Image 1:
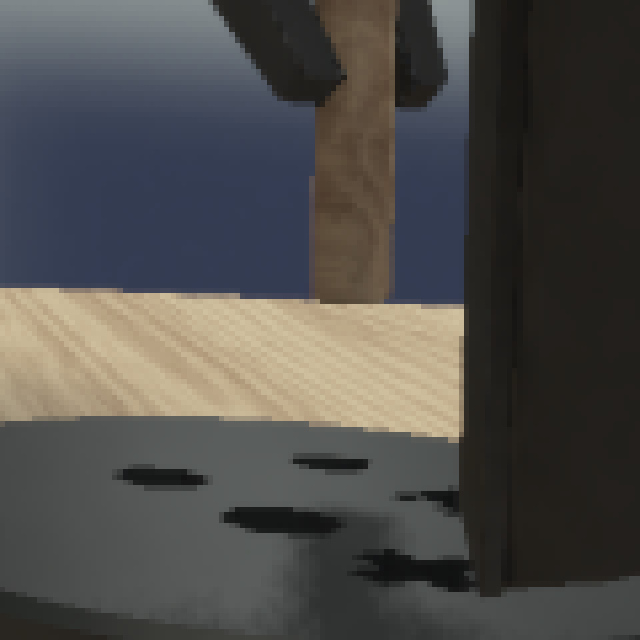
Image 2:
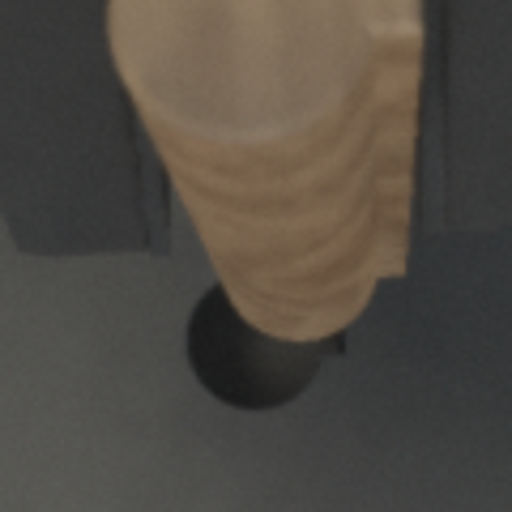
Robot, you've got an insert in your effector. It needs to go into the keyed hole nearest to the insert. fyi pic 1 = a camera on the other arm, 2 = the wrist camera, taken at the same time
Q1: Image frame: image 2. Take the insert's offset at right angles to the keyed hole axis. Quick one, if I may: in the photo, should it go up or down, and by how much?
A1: Down, 3.1 mm

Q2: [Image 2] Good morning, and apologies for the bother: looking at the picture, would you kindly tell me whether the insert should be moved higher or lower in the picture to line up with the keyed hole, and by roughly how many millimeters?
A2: Lower, by 3.1 mm

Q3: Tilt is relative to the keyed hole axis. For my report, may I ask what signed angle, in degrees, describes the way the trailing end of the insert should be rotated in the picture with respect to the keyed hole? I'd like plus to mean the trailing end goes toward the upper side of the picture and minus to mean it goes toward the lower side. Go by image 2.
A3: -4°

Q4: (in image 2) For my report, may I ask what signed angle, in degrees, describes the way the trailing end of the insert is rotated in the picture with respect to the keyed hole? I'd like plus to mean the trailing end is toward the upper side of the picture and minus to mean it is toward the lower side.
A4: +4°

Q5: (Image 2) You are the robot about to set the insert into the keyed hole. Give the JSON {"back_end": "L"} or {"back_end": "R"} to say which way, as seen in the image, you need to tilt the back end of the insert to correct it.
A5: {"back_end": "R"}

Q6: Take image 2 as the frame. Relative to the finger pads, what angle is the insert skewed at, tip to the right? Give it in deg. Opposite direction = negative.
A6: 2
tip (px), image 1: (349, 301)
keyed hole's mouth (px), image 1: (329, 463)
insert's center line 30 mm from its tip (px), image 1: (351, 78)
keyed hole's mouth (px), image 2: (254, 340)
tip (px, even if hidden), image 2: (300, 263)
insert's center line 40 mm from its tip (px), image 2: (258, 85)
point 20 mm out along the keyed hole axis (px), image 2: (248, 314)
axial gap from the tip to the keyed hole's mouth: 21.8 mm
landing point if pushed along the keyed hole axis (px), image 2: (299, 299)
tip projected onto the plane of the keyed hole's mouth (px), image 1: (336, 457)

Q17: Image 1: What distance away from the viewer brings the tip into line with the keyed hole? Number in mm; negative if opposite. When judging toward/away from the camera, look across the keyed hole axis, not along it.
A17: -4.6
